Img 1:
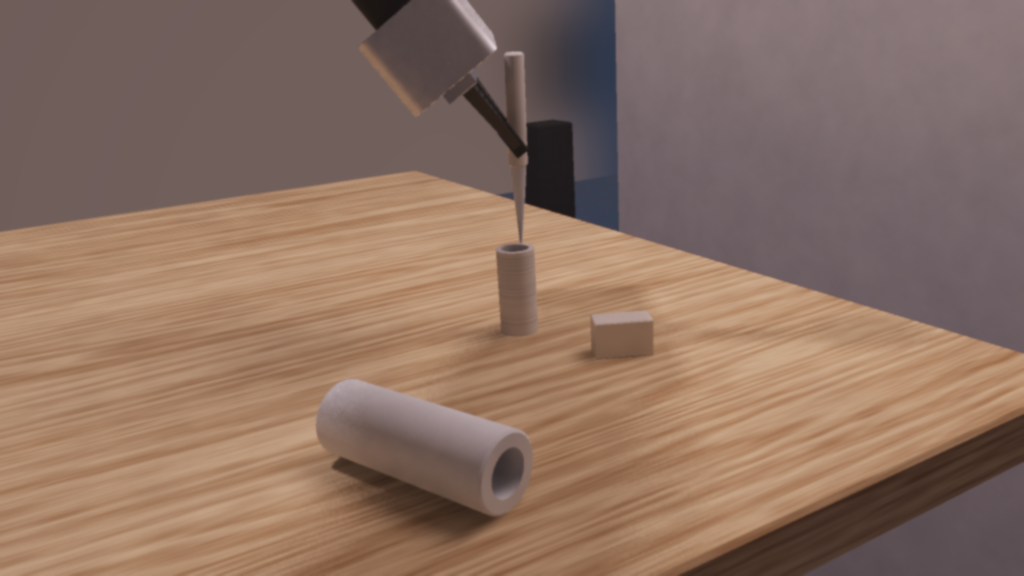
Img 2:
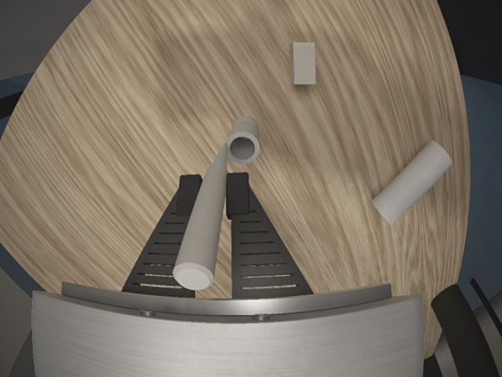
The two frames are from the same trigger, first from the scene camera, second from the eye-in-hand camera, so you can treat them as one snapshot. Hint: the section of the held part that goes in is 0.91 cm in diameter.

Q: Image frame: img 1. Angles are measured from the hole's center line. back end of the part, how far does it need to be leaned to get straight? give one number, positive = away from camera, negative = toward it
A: +2°
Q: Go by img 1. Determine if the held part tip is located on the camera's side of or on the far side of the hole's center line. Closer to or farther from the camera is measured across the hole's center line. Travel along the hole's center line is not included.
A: far side
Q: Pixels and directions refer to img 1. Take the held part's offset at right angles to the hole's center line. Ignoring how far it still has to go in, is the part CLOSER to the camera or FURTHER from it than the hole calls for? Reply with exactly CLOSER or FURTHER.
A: FURTHER
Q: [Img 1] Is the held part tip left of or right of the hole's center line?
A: right
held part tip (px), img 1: (521, 242)
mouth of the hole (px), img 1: (514, 248)
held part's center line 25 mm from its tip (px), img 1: (519, 200)
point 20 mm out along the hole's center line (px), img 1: (513, 213)
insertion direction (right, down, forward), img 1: [0.06, 0.95, 0.32]
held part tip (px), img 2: (225, 143)
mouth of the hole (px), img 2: (242, 148)
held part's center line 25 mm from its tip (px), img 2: (221, 157)
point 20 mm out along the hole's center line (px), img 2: (240, 160)
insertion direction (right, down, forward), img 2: [0.02, -0.50, 0.87]
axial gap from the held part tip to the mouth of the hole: 0 mm
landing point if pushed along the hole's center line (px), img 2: (225, 143)
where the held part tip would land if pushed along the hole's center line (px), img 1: (521, 243)
